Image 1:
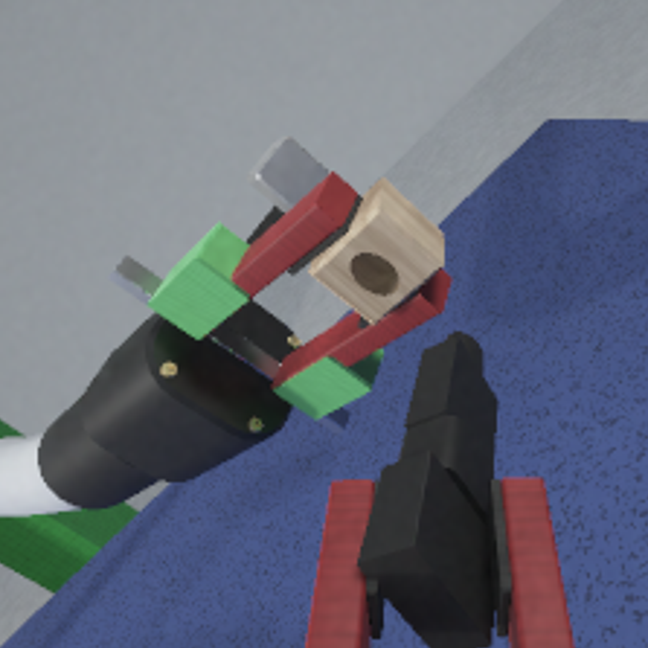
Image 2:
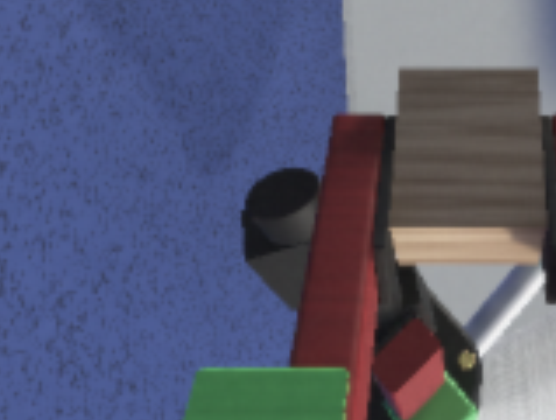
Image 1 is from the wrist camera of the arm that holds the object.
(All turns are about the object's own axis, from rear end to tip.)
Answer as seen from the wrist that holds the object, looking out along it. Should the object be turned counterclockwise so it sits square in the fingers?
no

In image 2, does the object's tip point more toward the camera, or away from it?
toward

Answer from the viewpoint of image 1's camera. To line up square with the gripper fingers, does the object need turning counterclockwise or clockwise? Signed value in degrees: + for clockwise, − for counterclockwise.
+29
